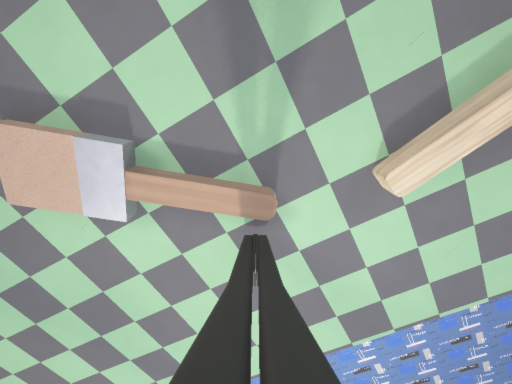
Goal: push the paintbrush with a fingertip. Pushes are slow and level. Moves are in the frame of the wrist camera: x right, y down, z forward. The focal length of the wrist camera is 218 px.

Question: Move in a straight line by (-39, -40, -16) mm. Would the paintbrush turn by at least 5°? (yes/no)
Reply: yes
